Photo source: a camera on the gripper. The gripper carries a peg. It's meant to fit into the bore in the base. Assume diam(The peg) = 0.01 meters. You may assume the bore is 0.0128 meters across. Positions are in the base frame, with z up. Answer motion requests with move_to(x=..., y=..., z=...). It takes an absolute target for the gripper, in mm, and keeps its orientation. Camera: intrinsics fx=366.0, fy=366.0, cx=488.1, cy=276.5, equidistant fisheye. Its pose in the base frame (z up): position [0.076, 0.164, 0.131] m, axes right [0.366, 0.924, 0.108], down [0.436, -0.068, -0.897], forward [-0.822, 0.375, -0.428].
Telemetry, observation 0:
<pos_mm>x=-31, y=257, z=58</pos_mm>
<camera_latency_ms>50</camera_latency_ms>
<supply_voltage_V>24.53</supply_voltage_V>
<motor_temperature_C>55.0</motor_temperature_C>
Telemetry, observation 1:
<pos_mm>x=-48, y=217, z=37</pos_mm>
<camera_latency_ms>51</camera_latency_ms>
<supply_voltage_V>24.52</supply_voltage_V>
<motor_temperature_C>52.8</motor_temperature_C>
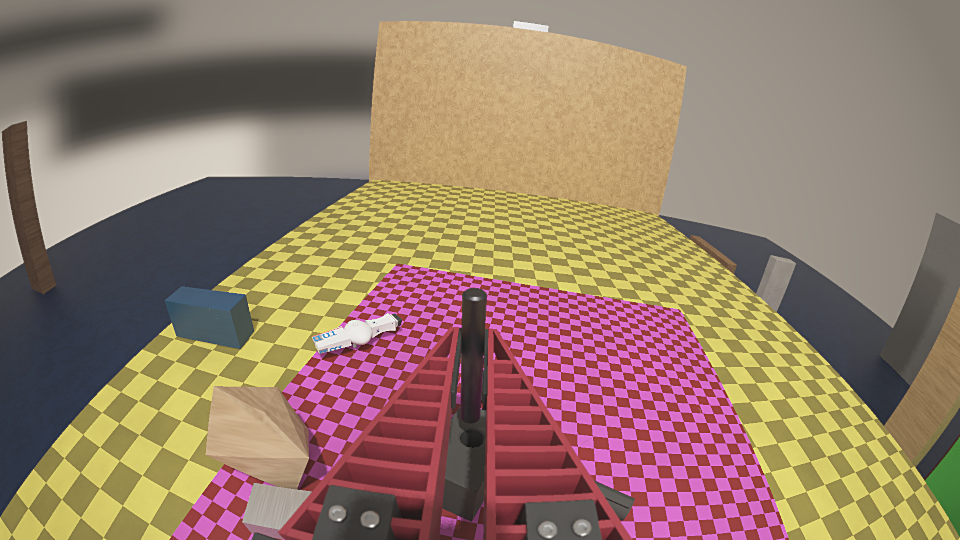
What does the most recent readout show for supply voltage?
24.52 V
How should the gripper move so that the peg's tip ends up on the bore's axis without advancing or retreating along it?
move_to(x=-45, y=218, z=37)
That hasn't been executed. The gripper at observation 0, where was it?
x=-31, y=257, z=58
